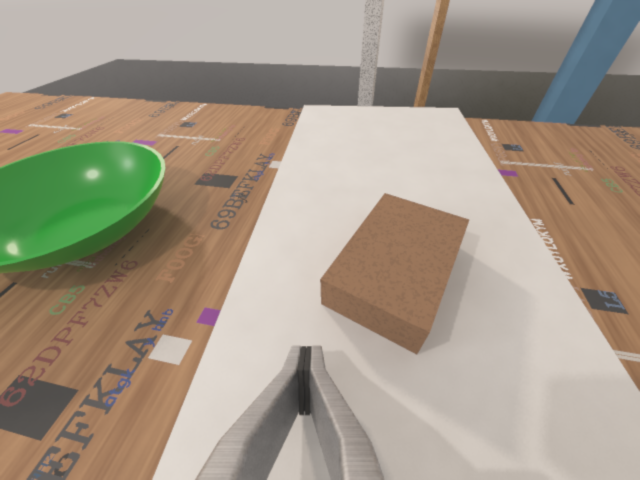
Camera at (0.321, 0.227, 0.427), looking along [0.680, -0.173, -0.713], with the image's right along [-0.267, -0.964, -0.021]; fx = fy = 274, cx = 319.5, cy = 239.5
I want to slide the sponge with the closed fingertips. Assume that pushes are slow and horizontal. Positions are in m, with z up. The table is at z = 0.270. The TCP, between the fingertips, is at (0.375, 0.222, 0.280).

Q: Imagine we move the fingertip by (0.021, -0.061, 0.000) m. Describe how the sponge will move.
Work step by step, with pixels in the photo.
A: The push goes from (306, 365) to (396, 303).
In the photo, it goes mostly right.
The center of mass is at (398, 260).
The push's line passes below the center of mass.
Pushing right, below the center of mass, turns it counterclockwise.
Answer: It slides, and turns counterclockwise by about 15° (seen from above).

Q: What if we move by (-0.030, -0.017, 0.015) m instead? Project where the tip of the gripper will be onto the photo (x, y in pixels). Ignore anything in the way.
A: (360, 411)

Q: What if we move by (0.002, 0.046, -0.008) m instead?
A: (219, 393)

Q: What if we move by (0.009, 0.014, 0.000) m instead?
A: (276, 356)
